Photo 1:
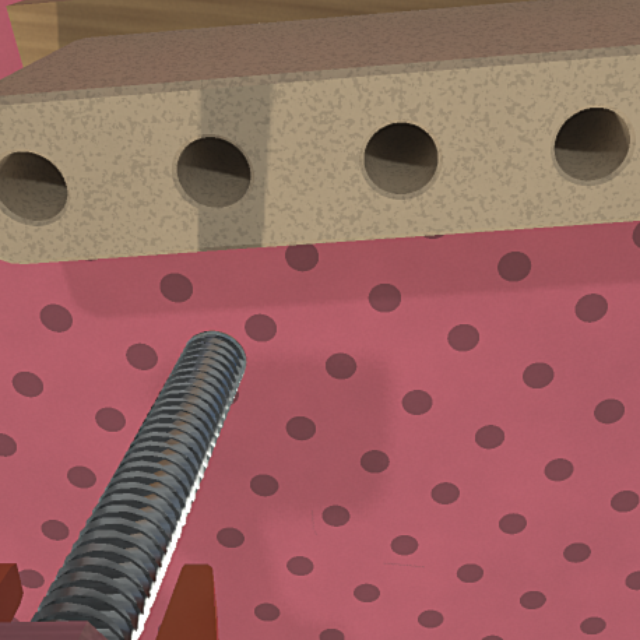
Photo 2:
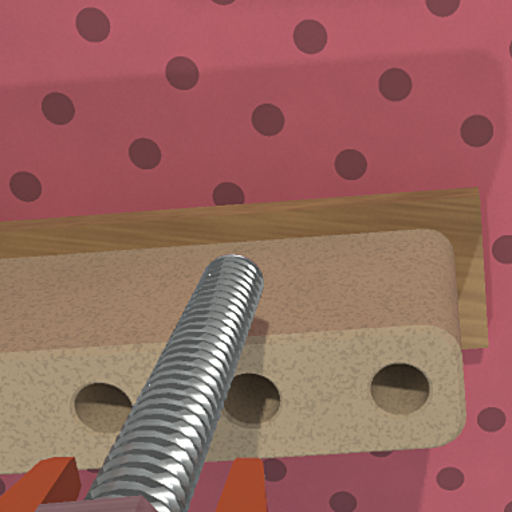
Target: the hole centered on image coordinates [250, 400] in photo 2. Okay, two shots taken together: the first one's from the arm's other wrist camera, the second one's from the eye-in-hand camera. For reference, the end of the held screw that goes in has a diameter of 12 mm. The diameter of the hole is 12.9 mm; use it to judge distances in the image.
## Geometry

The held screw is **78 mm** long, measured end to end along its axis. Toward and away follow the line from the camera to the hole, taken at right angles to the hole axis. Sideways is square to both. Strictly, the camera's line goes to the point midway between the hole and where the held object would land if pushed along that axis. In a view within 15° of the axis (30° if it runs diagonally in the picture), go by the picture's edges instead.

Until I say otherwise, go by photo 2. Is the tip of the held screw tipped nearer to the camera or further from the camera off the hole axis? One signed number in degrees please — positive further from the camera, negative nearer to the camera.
-0.9
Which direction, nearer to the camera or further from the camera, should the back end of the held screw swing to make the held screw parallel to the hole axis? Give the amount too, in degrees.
nearer, 0.9°
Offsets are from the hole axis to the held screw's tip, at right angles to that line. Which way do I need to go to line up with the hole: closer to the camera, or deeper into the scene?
Deeper into the scene.
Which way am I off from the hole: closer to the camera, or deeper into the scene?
Closer to the camera.
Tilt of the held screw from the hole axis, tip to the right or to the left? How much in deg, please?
left, 3.3°
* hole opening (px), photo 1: (213, 174)
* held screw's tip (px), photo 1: (216, 357)
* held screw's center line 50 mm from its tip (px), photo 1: (123, 551)
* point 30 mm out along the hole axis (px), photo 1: (172, 244)
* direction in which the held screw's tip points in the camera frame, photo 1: [0.05, -0.43, 0.90]
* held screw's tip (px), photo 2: (234, 279)
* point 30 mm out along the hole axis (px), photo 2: (213, 494)
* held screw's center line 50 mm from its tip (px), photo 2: (161, 448)
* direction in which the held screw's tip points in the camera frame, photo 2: [-0.04, -0.36, 0.93]
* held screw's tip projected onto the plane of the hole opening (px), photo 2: (244, 263)
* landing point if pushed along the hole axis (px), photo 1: (224, 335)
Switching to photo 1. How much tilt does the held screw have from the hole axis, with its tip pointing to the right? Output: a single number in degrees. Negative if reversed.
3.3
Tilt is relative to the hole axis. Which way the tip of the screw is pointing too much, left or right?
It points too much to the right.
